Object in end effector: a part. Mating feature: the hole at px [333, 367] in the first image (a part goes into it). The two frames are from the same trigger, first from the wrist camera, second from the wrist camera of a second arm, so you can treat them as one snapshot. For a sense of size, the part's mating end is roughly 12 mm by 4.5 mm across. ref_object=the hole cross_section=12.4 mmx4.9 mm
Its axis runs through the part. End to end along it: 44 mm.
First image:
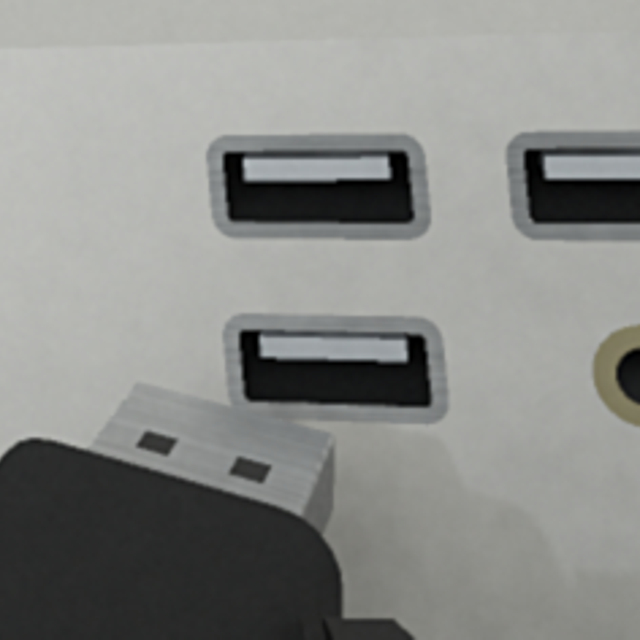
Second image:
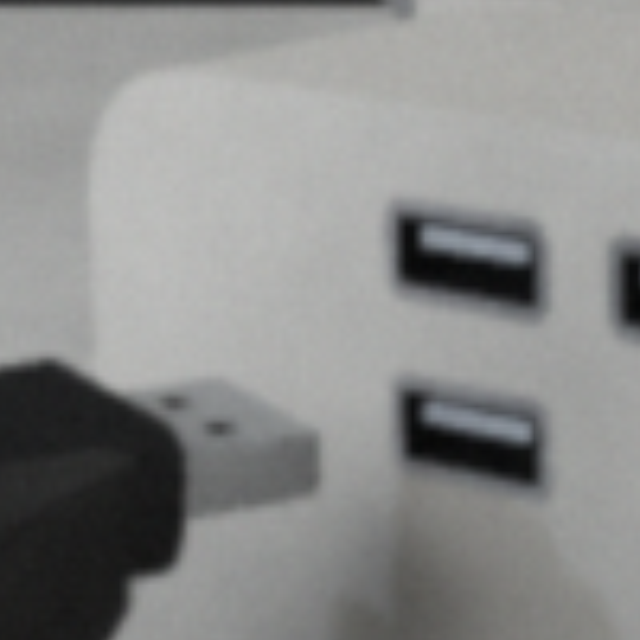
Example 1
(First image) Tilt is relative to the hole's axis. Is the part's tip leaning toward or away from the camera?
It's leaning toward the camera.

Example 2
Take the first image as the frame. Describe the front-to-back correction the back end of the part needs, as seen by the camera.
Leaning toward the camera

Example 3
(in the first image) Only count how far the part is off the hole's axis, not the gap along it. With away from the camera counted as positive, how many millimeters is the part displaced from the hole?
-1.0 mm

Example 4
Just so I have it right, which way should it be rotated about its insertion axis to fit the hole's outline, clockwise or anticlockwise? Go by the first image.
Anticlockwise

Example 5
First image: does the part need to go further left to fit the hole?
no

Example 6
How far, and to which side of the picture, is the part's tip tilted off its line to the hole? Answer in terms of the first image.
11° to the right

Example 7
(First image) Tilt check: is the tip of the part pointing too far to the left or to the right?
right

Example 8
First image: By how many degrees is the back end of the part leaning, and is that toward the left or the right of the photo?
11°, toward the left.
